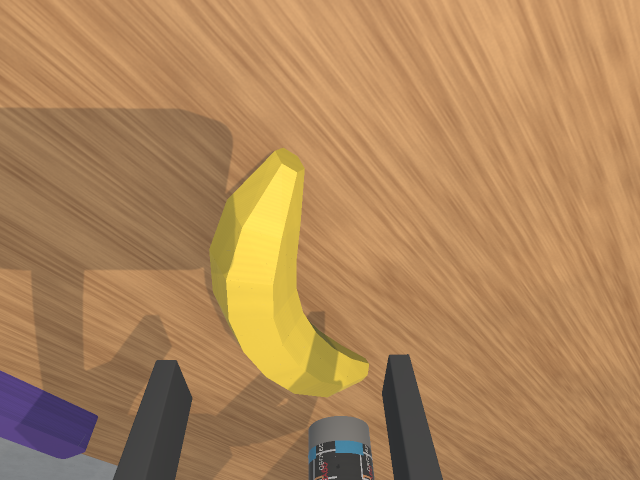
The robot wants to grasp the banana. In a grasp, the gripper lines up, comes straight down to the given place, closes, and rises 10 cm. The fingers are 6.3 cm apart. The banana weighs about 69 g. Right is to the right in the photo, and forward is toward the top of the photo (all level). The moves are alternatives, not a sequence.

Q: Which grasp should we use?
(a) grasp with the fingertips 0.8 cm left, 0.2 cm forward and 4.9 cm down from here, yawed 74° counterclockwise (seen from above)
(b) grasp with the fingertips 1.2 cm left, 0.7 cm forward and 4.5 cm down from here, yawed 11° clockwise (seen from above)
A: (b)

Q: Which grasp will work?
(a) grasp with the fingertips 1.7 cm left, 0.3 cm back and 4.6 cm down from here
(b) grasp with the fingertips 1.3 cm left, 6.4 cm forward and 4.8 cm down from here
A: (a)

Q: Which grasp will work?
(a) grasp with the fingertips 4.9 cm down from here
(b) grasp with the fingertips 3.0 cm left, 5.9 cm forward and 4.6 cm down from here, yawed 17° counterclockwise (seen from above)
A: (a)

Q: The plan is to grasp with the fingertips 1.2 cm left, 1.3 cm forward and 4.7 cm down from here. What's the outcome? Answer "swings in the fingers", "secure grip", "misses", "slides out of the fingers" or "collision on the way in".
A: secure grip

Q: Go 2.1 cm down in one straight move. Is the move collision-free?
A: Yes

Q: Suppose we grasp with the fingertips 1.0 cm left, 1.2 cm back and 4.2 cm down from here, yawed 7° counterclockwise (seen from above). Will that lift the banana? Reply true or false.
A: true

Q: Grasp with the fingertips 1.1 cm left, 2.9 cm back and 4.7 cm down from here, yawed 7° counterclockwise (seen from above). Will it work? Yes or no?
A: Yes
